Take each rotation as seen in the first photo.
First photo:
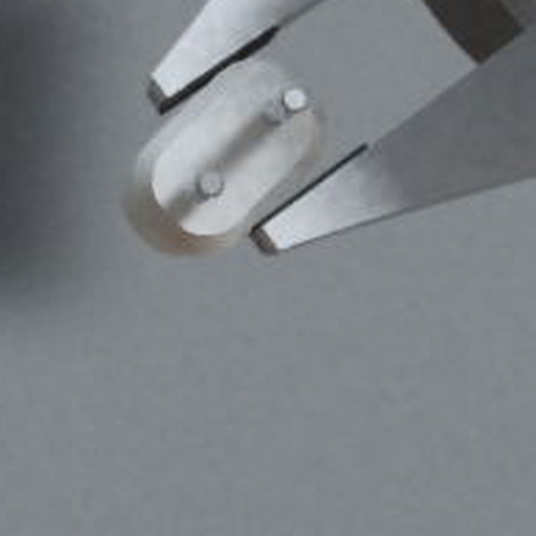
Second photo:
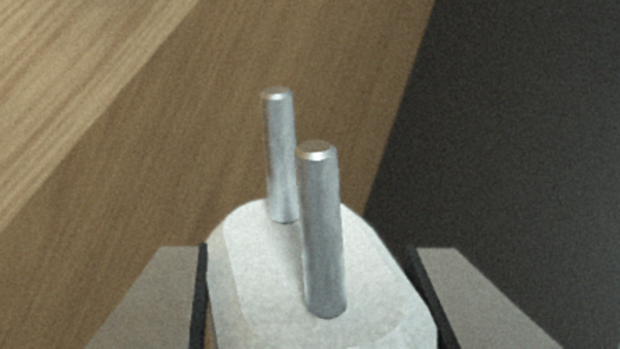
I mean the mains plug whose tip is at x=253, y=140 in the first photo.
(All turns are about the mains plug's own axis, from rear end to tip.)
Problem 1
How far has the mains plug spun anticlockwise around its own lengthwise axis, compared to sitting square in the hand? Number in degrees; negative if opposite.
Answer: 9.1
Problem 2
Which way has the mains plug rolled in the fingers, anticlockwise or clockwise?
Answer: Anticlockwise
